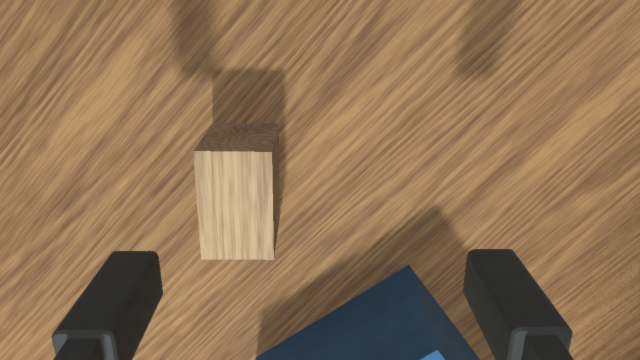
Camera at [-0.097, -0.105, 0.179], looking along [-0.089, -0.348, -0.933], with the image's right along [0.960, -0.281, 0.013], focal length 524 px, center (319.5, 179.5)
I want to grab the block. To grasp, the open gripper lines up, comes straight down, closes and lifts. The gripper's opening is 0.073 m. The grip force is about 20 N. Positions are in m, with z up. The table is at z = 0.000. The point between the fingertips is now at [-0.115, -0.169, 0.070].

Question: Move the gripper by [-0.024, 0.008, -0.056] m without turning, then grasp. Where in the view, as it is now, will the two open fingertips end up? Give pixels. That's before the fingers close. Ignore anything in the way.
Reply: [128, 184] and [344, 183]

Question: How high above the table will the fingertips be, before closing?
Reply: 0.014 m

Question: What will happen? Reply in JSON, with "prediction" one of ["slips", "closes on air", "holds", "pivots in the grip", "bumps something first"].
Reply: {"prediction": "holds"}

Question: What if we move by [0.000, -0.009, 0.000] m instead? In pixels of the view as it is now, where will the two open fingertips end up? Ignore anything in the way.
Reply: [176, 305] and [471, 303]

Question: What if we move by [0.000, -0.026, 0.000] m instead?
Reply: [200, 357] and [482, 355]

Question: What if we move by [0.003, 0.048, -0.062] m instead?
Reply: [164, 43] and [393, 43]
